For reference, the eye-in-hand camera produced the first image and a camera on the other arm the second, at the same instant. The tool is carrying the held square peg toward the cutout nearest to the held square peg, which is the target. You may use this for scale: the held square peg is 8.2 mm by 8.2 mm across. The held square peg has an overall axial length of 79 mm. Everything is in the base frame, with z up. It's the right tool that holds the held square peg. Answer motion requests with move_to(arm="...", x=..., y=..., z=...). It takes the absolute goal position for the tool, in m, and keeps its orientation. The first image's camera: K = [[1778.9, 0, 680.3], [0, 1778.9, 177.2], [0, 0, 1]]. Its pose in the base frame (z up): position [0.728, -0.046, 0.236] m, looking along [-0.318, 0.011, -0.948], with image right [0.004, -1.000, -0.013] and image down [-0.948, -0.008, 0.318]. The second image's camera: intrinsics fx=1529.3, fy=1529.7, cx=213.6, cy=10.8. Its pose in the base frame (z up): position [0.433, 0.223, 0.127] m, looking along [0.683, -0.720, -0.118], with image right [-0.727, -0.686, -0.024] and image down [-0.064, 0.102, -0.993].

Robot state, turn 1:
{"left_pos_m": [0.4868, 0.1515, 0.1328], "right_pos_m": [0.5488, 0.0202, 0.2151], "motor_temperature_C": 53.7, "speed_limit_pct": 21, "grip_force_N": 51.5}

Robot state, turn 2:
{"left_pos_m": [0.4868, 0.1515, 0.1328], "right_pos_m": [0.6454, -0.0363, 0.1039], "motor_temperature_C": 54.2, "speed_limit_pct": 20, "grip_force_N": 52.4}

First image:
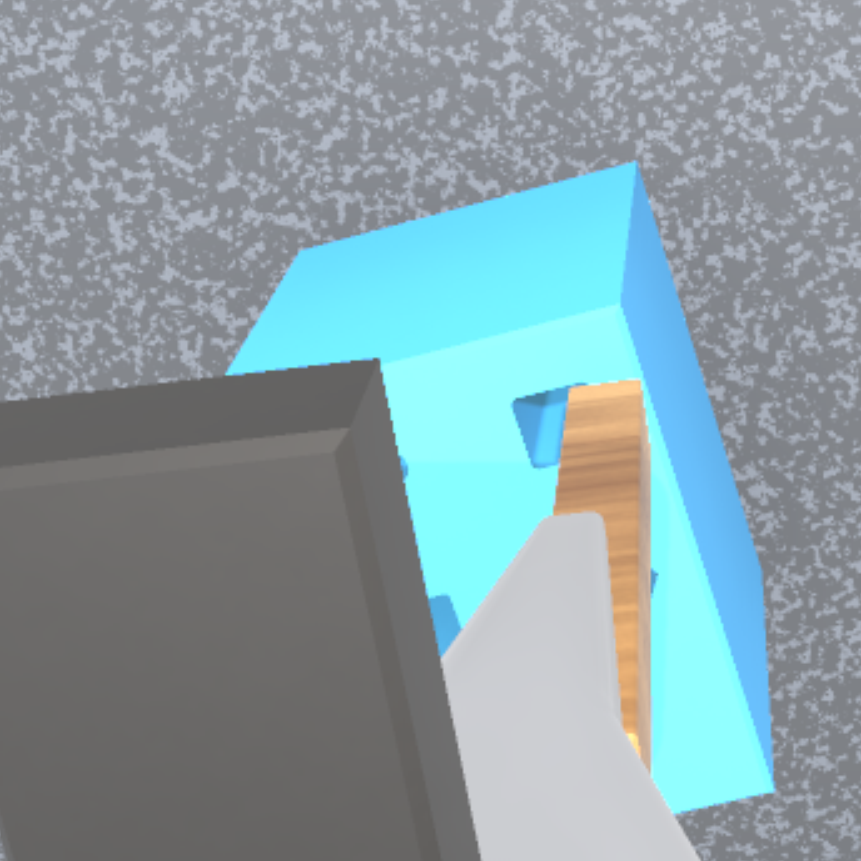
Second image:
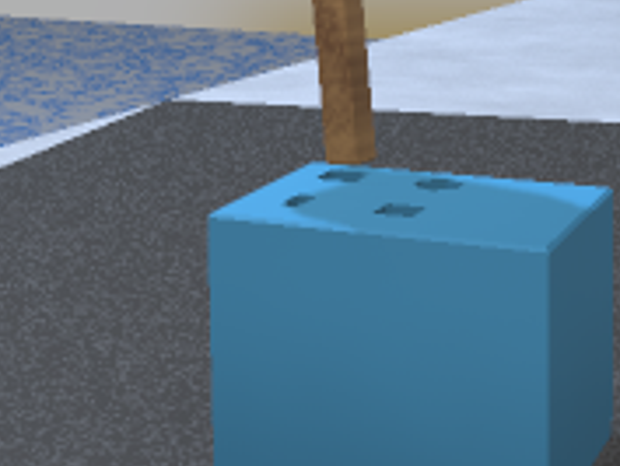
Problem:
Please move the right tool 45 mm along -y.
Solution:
move_to(arm="right", x=0.6454, y=-0.0813, z=0.1039)
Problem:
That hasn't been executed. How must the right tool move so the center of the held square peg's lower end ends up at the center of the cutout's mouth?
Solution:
move_to(arm="right", x=0.6432, y=-0.0305, z=0.1021)
